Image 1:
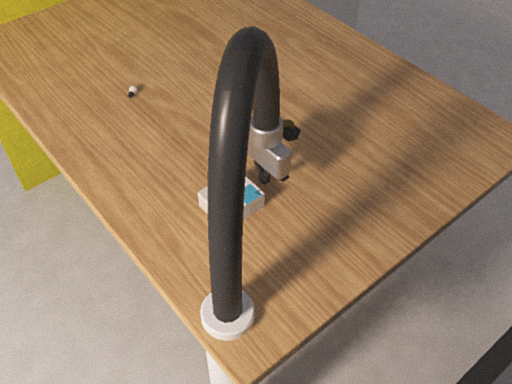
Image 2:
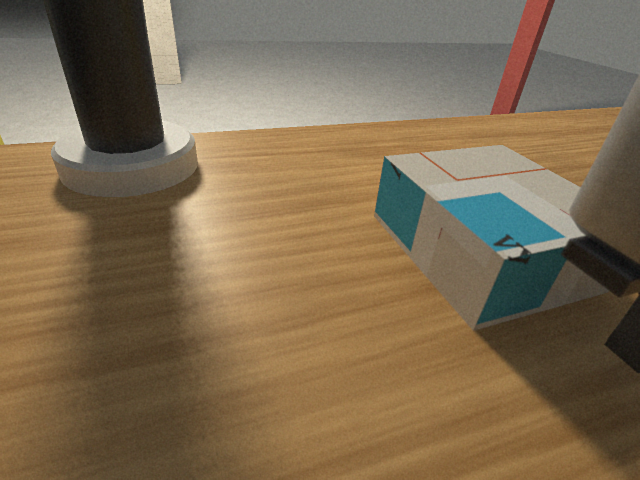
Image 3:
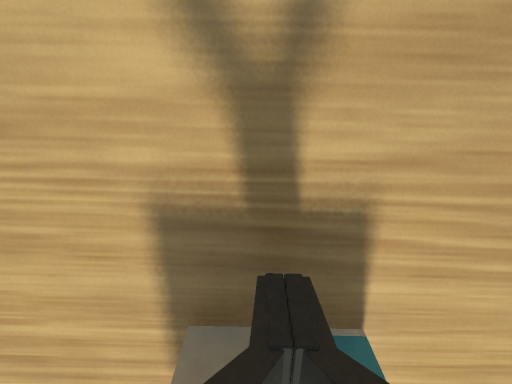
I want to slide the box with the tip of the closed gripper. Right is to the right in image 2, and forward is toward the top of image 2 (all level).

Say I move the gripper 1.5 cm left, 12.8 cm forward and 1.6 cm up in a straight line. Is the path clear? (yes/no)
no
